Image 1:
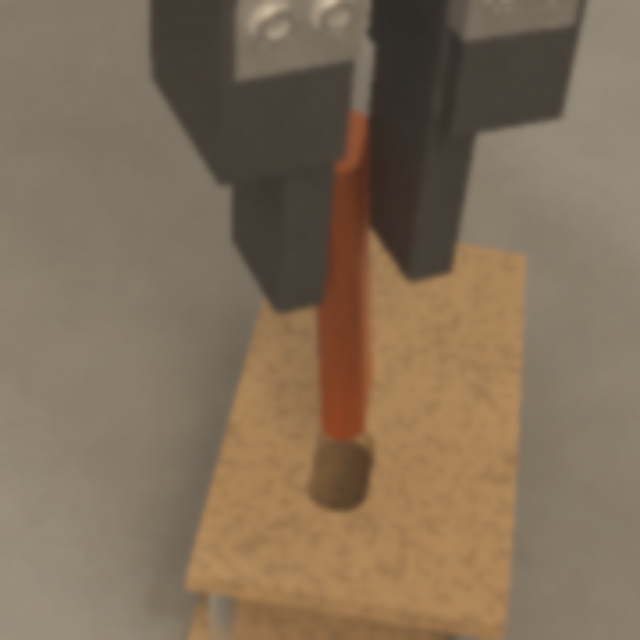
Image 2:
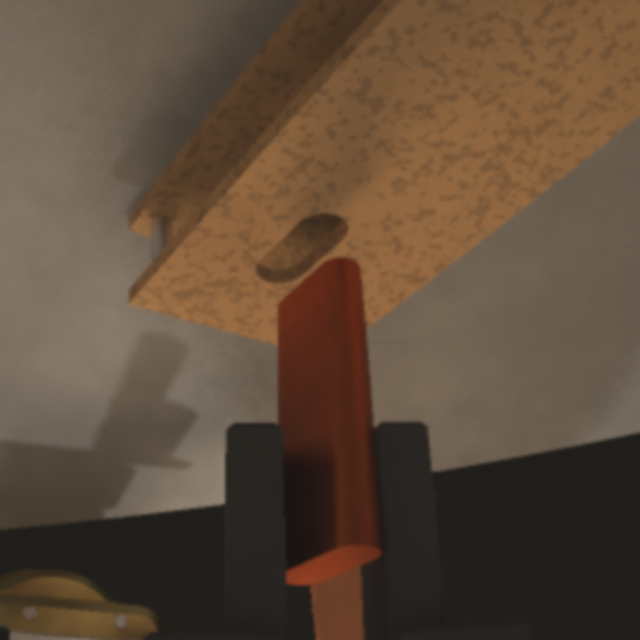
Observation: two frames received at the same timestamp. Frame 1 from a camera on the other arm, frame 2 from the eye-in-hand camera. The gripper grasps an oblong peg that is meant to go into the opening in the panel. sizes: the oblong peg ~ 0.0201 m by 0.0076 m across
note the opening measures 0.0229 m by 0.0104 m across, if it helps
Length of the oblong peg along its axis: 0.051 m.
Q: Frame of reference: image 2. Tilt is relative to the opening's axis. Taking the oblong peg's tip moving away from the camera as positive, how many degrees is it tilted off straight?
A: 5°

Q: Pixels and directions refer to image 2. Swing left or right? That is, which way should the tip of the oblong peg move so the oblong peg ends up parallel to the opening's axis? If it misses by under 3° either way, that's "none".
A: Left

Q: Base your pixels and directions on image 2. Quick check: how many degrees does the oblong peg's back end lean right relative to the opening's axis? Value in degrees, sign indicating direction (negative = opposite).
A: -5

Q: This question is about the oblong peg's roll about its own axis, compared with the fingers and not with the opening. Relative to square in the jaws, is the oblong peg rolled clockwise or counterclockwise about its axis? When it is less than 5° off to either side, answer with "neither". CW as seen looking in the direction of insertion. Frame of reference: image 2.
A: Clockwise

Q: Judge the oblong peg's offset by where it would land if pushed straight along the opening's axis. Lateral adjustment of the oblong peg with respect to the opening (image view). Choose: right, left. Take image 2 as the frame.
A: Left

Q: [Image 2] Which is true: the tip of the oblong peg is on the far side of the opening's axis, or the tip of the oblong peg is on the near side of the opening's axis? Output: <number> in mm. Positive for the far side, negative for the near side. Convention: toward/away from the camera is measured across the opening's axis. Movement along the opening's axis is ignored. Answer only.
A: -3.1

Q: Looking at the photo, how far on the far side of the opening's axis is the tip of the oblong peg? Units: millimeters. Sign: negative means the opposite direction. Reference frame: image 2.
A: -3.1
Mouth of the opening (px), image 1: (341, 466)
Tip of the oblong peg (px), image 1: (347, 402)
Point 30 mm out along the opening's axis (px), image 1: (359, 330)
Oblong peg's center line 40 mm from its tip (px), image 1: (340, 201)
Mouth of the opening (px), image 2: (300, 250)
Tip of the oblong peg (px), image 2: (318, 290)
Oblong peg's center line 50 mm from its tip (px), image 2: (327, 560)
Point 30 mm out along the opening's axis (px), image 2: (322, 390)
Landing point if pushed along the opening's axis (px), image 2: (309, 238)
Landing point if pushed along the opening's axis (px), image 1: (340, 452)
